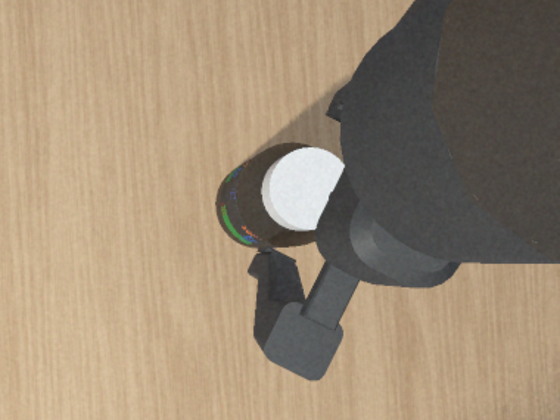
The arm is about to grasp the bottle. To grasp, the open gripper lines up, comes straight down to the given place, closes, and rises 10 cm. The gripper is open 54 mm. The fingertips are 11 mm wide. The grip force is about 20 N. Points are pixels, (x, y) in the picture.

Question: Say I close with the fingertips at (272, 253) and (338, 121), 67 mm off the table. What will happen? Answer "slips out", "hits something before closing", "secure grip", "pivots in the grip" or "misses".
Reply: secure grip
